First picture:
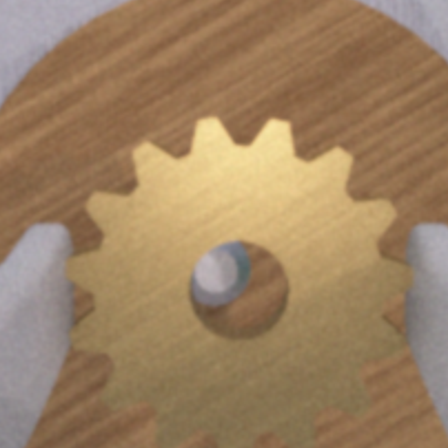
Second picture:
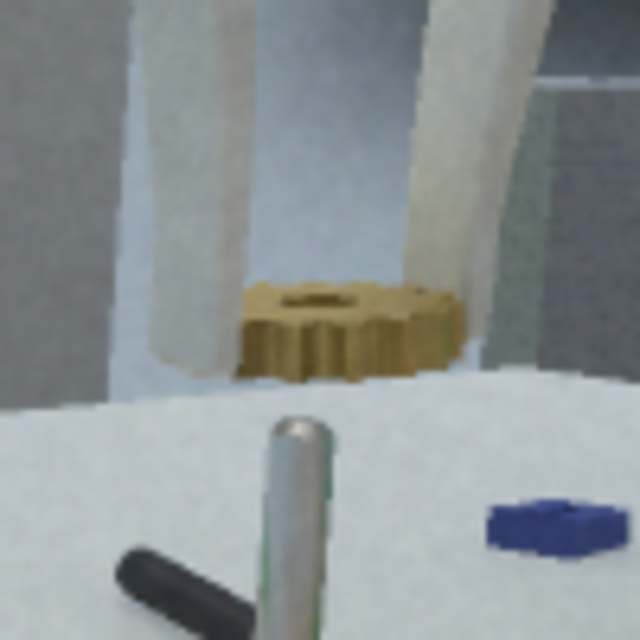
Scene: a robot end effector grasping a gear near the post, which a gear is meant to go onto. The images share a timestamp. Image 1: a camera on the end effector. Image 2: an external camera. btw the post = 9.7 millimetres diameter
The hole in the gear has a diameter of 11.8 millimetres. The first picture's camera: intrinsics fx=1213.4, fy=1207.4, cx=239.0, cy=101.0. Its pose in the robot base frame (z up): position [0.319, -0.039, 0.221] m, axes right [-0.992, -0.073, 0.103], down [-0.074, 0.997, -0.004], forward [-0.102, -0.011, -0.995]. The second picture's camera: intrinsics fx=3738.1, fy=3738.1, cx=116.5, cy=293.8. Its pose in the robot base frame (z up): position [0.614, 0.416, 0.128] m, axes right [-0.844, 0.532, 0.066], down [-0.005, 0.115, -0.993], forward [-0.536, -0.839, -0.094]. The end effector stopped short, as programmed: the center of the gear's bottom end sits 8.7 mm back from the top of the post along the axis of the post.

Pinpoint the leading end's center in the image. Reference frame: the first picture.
x=239, y=280
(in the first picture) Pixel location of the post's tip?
x=216, y=271
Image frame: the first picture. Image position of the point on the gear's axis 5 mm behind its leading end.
x=239, y=286
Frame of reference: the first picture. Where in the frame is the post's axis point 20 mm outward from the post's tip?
x=230, y=294
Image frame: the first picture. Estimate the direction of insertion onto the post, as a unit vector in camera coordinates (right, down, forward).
[-0.10, 0.00, 0.99]
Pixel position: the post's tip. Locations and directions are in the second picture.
x=303, y=418
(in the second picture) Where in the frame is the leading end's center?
x=318, y=358
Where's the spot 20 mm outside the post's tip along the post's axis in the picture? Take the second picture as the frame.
x=312, y=280
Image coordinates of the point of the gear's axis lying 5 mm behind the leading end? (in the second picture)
x=318, y=324
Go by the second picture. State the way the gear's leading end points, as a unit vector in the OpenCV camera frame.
[0.02, 0.99, 0.15]
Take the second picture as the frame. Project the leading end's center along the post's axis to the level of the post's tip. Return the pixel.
x=314, y=418
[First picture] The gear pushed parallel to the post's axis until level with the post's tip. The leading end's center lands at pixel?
x=232, y=271
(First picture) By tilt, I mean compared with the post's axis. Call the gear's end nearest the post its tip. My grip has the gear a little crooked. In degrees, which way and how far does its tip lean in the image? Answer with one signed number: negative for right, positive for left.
-5.9°
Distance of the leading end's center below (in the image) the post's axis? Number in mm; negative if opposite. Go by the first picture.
0.0
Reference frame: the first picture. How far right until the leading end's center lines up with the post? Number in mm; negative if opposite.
-2.1
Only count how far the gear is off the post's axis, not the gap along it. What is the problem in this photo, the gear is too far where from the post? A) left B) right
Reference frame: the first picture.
B
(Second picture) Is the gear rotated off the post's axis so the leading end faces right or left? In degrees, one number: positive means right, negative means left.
4.7
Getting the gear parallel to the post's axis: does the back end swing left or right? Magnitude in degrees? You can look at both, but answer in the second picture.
Right, 4.7°
